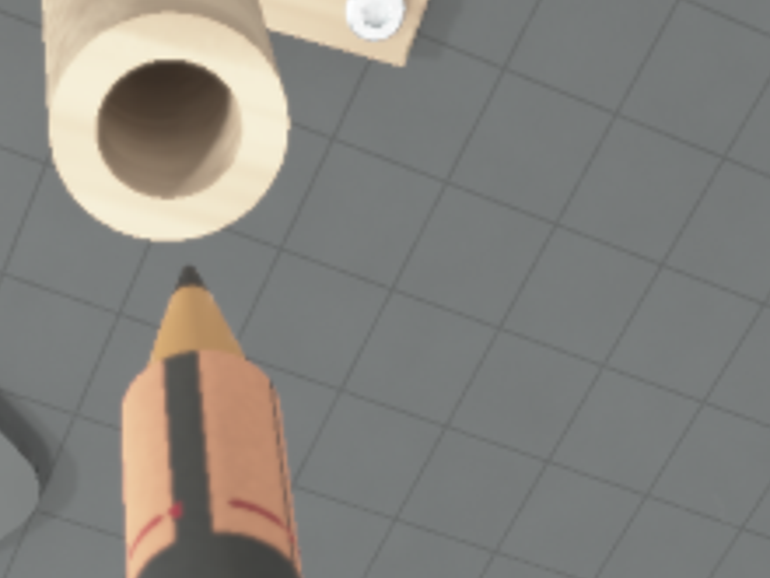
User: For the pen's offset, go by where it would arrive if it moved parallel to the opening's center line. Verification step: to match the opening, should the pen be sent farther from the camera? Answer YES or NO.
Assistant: NO
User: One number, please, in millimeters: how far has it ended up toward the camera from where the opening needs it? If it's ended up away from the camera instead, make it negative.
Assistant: -0.7 mm
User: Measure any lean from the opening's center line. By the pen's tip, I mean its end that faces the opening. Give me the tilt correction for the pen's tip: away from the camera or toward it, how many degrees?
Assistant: Away from the camera, 6°
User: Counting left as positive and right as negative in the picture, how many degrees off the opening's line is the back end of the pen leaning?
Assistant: 2°
